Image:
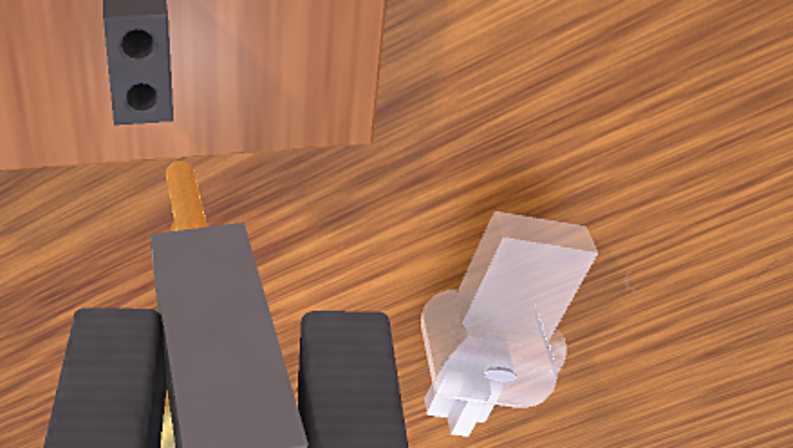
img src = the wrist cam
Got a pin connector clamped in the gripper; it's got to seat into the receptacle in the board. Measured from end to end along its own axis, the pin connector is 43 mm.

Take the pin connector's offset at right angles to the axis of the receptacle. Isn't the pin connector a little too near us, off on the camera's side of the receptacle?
No
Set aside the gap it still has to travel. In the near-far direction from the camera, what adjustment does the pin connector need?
Move it nearer the camera.
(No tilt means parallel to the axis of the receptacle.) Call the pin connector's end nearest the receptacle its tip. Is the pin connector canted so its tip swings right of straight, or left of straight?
Left
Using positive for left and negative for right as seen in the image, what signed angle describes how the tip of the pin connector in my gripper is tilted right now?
3°
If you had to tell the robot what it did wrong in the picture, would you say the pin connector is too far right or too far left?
I'd say it's too far right.
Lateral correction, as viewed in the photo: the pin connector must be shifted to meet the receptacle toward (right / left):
Left
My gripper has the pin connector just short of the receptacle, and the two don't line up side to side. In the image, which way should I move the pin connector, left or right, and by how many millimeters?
Left, 3 mm
